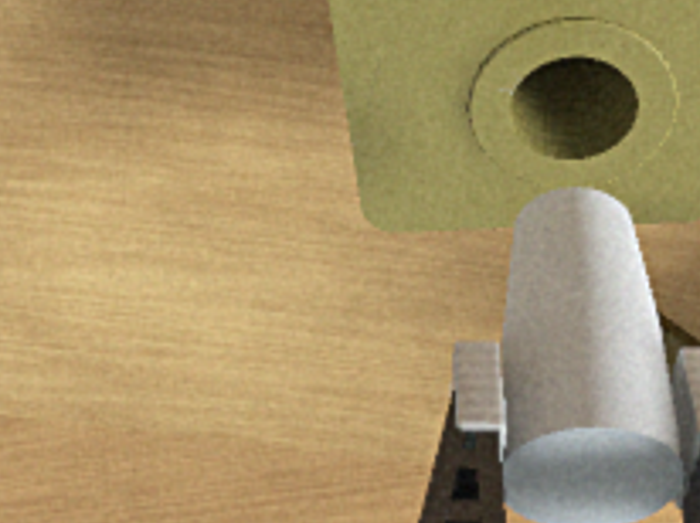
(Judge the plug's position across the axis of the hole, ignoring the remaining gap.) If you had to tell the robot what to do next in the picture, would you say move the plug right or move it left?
I'd say move it right.

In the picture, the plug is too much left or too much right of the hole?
Too much left

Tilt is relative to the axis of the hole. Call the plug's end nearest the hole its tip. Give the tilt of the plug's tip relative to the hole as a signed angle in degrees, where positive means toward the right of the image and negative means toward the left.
+2°

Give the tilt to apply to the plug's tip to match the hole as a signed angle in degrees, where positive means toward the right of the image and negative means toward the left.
-2°

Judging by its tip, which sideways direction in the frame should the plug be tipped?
Left
